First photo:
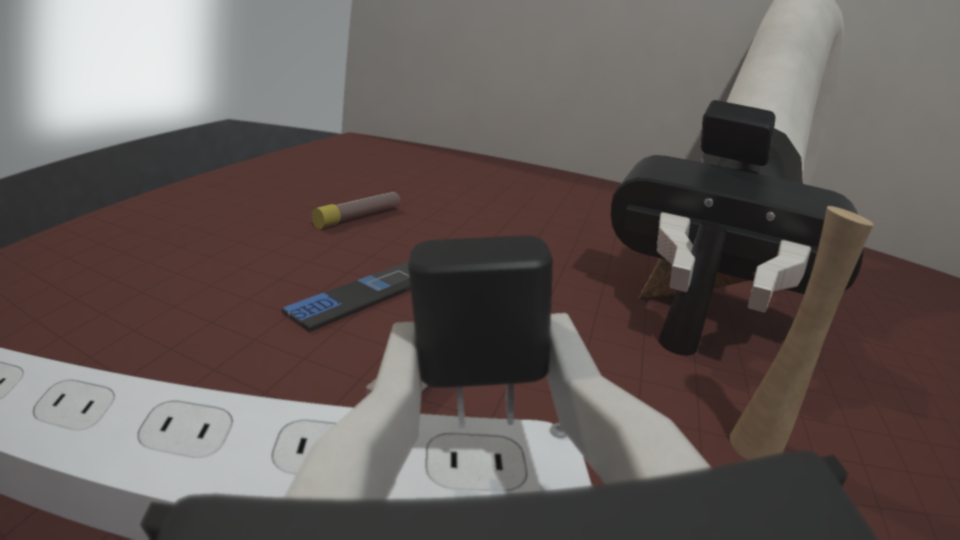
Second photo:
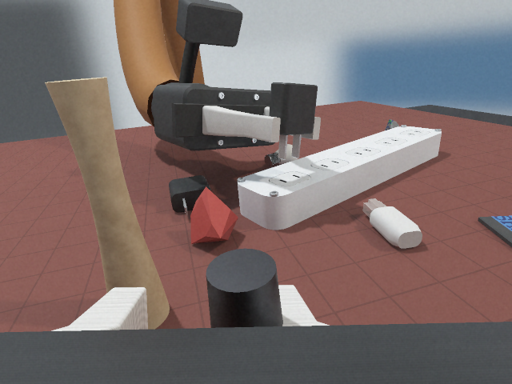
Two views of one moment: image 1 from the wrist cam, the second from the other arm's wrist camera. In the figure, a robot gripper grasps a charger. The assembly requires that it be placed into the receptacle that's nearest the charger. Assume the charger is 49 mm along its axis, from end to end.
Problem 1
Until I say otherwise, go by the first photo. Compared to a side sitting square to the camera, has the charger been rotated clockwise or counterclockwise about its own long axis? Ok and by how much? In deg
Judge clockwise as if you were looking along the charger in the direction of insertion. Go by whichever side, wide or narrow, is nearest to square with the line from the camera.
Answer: 2 deg counterclockwise
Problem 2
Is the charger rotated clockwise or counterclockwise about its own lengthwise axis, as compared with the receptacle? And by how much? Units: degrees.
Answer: 0 deg
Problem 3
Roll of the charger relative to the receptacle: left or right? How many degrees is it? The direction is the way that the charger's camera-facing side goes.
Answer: 0 deg
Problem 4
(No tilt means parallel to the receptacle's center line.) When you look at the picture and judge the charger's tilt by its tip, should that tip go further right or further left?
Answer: The tip should go further left.
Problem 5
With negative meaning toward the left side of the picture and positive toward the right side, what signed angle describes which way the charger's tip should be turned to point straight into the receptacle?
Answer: -9°
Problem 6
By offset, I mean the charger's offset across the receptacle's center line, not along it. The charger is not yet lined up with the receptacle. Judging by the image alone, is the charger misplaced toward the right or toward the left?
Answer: Toward the right
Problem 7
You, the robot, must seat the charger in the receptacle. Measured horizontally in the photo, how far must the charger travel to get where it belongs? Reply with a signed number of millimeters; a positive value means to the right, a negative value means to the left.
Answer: -0.6 mm
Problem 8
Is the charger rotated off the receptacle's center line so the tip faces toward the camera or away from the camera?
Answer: Away
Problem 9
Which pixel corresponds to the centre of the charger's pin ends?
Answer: (485, 419)
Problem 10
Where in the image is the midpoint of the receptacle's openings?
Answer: (476, 460)
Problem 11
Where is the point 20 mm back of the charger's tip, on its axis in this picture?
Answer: (483, 358)
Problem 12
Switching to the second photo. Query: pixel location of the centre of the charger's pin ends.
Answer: (288, 158)
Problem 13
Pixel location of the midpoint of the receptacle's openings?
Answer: (289, 178)
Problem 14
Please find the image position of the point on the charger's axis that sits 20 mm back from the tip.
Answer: (291, 128)
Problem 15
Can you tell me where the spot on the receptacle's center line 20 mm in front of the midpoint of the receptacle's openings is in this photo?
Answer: (288, 151)
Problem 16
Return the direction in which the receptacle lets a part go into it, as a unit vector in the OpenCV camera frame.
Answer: [0.07, 0.92, 0.39]
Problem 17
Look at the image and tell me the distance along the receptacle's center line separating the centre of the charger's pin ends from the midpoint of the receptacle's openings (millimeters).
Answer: 15.4
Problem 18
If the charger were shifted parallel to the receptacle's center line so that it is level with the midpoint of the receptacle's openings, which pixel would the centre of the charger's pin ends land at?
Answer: (289, 179)
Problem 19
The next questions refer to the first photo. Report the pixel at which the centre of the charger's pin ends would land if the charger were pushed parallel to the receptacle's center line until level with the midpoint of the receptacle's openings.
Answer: (478, 460)
